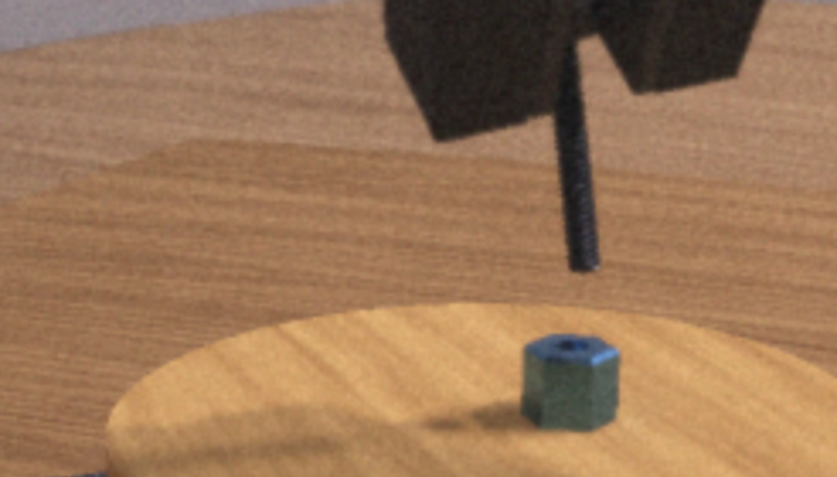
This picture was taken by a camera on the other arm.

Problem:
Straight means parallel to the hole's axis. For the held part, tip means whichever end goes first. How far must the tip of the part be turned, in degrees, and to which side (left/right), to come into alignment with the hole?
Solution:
7 degrees, left

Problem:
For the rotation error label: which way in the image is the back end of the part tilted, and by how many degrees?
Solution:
Left, 7°

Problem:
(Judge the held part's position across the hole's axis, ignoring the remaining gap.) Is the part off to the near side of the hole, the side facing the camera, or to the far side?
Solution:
near

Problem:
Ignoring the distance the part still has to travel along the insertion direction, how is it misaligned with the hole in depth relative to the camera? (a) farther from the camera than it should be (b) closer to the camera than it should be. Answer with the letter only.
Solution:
b

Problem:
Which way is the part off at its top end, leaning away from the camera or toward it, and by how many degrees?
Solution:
Toward the camera, 9°

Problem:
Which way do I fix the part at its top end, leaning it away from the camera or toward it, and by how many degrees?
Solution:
Away from the camera, 9°

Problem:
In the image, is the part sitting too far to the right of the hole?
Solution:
Yes

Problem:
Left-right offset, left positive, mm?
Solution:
-1.0 mm
